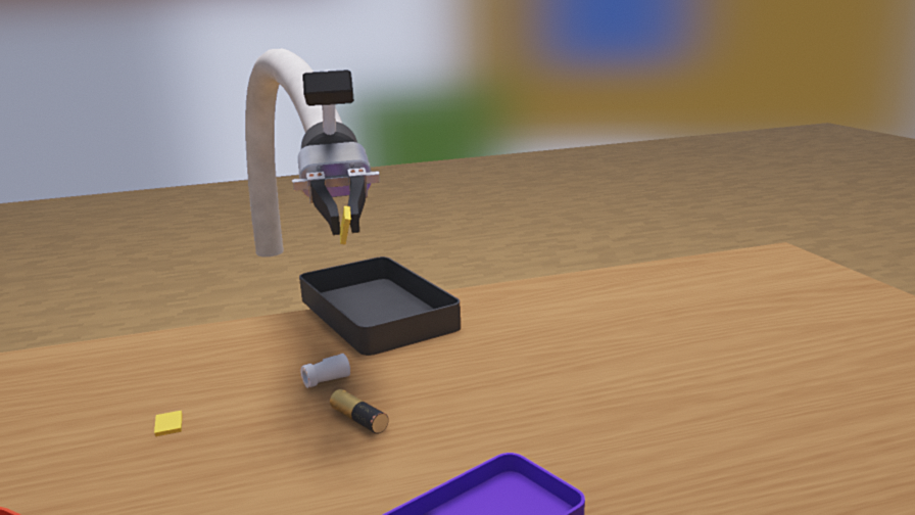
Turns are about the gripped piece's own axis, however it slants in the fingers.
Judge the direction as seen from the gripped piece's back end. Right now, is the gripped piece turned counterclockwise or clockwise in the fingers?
counterclockwise

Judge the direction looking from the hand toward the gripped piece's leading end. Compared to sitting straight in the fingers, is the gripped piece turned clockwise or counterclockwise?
counterclockwise
